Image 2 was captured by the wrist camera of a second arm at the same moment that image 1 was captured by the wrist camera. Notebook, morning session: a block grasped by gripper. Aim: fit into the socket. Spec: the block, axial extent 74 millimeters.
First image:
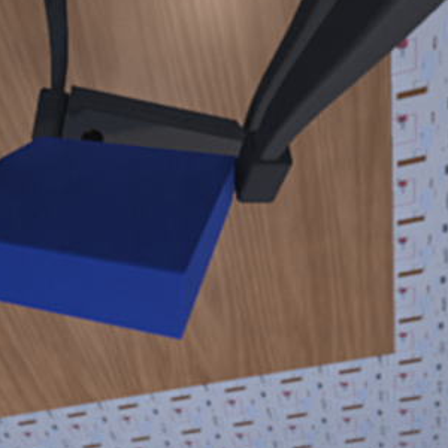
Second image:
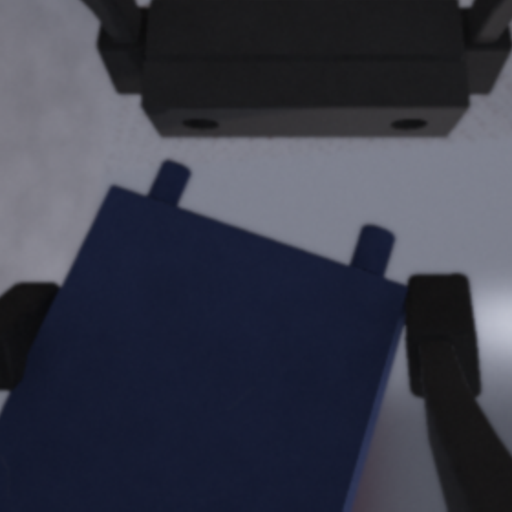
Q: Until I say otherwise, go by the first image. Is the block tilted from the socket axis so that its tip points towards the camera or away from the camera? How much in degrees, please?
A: 10 degrees away
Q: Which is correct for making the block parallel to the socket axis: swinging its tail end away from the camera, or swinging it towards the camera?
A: Away
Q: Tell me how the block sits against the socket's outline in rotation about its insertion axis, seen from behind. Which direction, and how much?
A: Counterclockwise, 13 degrees
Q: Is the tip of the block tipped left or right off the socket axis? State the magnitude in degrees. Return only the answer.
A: 18 degrees right
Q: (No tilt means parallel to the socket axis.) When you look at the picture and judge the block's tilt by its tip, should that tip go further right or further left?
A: The tip should go further left.
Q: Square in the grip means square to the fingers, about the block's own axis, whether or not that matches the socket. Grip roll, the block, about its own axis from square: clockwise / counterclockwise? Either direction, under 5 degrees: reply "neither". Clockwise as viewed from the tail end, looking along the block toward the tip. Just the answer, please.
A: neither
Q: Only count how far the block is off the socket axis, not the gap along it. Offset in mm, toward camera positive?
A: 4.7 mm
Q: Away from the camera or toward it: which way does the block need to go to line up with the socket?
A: away
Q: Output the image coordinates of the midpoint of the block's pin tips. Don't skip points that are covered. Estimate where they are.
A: (141,158)
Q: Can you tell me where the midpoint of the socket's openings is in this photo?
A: (154,152)
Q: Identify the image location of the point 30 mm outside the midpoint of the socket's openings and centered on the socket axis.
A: (163,193)
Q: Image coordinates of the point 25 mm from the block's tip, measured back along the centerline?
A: (113,185)
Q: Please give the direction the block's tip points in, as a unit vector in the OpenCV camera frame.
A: [0.34, -0.34, 0.88]
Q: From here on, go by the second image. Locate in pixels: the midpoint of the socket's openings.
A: (304,124)
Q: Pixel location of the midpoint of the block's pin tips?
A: (273,195)
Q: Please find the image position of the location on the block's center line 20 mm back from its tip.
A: (231,303)
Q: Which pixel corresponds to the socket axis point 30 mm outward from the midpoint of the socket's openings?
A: (305,286)
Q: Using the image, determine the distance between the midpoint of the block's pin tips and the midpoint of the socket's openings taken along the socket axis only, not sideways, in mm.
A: 14.3
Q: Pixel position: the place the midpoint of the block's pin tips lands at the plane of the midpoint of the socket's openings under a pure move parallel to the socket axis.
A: (274,120)
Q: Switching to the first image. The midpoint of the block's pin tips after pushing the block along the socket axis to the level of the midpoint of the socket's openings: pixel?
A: (138,141)
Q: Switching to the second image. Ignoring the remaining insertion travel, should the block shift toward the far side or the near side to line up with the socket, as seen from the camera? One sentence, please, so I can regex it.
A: It should shift toward the far side.
